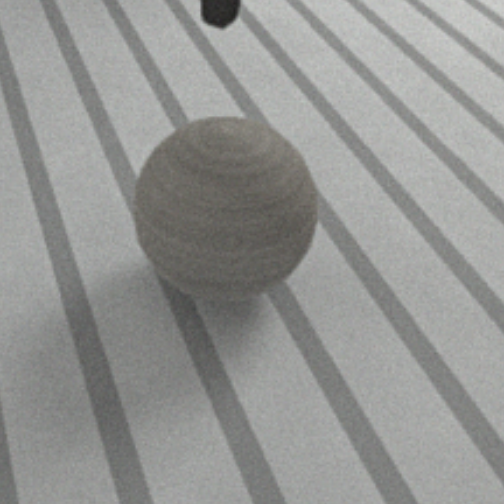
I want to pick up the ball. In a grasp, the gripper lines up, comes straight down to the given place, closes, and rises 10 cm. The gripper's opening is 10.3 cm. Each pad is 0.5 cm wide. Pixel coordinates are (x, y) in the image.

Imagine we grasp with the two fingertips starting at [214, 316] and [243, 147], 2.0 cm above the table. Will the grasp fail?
No.
